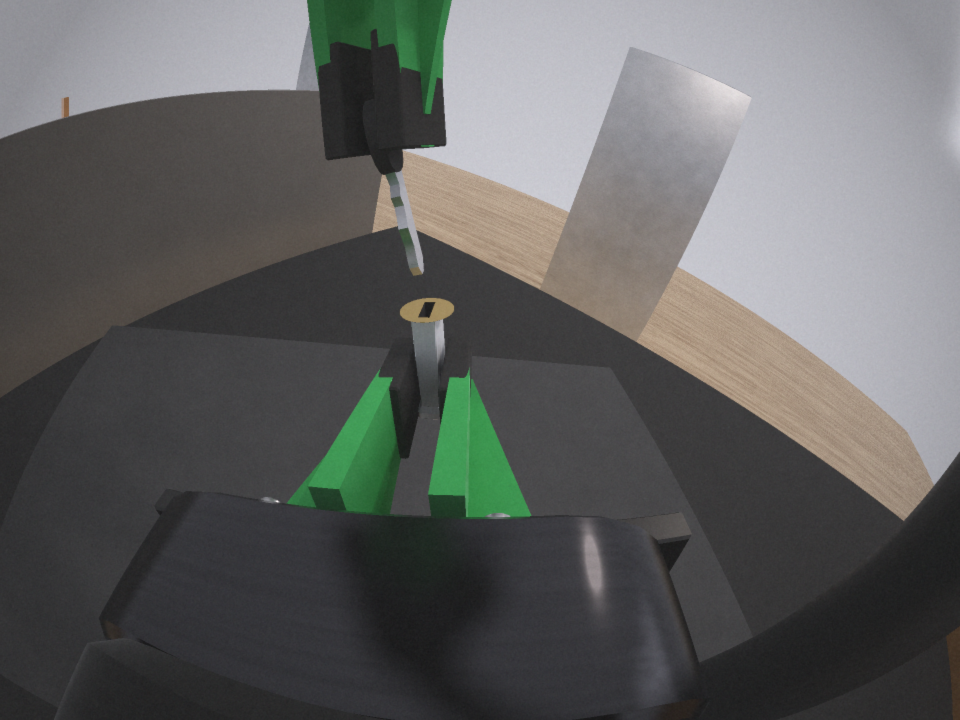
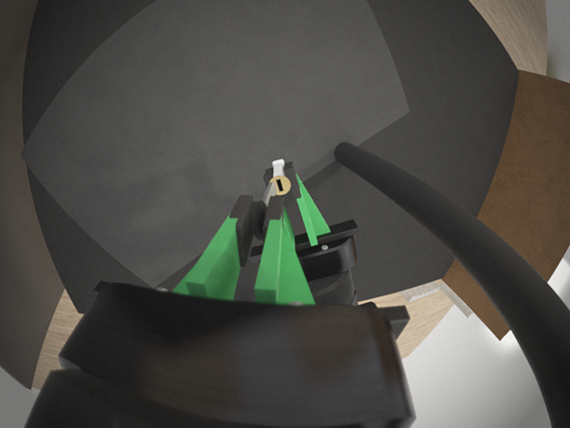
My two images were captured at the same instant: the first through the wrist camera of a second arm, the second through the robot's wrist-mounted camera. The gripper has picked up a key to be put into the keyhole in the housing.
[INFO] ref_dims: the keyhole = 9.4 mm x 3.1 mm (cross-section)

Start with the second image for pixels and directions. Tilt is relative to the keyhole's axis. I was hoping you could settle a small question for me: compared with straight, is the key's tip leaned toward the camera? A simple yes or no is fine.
Yes
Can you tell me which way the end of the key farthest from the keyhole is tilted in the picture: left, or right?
Left
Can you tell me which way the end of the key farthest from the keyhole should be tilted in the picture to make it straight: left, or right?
Right
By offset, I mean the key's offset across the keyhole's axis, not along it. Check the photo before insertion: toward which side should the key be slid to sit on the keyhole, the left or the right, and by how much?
The right, 3.7 mm
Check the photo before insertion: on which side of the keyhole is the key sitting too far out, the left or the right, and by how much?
The left, 3.7 mm
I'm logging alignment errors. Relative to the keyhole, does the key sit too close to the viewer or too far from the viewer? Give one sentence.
It sits too close to the viewer.
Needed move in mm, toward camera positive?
-3.5 mm
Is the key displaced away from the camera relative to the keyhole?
No
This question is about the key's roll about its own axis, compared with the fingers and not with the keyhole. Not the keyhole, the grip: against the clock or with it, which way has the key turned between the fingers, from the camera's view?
against
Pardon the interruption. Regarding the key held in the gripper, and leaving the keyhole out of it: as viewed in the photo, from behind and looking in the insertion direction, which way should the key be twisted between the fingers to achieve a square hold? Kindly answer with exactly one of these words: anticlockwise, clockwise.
clockwise
